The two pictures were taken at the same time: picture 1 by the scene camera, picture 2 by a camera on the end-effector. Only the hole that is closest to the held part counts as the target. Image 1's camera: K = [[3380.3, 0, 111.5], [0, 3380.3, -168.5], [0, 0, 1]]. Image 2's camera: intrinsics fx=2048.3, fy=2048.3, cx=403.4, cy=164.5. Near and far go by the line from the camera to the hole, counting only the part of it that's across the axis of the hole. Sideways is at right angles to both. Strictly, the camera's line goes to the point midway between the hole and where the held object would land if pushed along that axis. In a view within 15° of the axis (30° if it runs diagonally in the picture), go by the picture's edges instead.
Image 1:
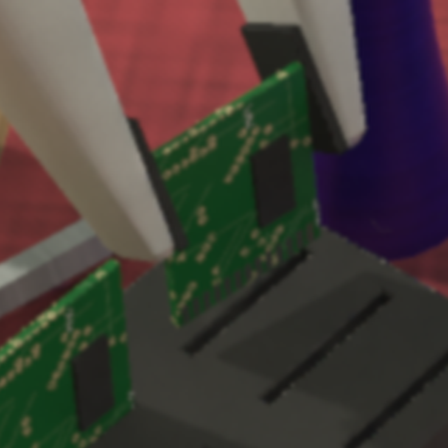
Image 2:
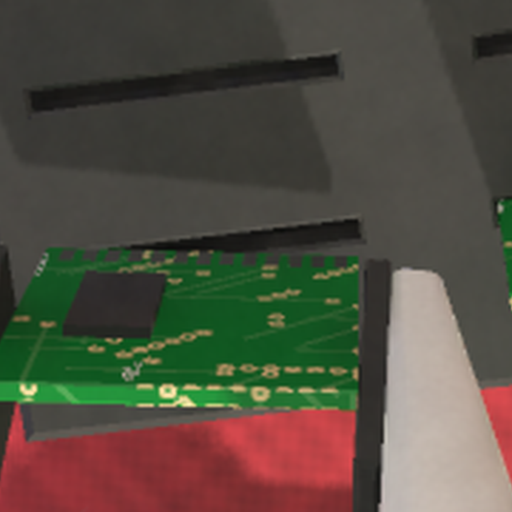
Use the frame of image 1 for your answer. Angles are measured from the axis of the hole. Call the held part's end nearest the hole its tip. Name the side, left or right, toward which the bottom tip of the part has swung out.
right
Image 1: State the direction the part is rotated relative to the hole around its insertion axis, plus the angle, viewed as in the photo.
clockwise, 9.3°
